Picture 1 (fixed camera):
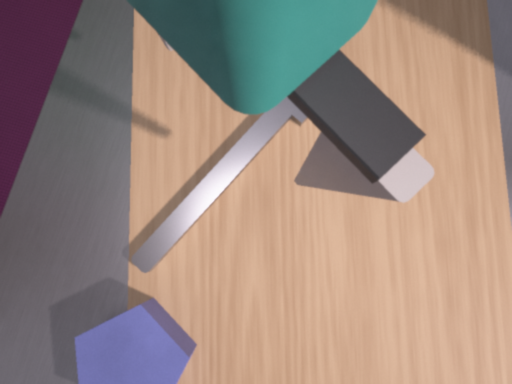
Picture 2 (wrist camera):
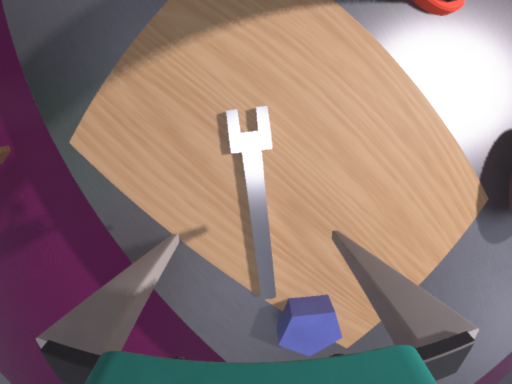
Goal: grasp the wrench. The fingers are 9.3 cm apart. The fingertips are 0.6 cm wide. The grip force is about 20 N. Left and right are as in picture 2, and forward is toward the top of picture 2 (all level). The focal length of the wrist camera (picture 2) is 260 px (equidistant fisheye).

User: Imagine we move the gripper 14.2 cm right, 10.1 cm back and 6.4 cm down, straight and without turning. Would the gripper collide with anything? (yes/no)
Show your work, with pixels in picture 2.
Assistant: Path of the gripper's tip: [255, 237] to [386, 293]
Height above the table: 8.9 cm to 2.5 cm
Nothing is in the way.
Answer: no

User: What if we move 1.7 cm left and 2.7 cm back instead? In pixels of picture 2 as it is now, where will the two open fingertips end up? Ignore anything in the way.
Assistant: [159, 273] and [301, 273]

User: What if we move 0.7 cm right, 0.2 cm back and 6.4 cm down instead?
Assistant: [207, 208] and [318, 205]

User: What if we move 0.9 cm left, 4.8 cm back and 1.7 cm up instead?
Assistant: [168, 315] and [314, 315]

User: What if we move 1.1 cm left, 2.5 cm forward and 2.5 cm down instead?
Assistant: [169, 188] and [308, 185]
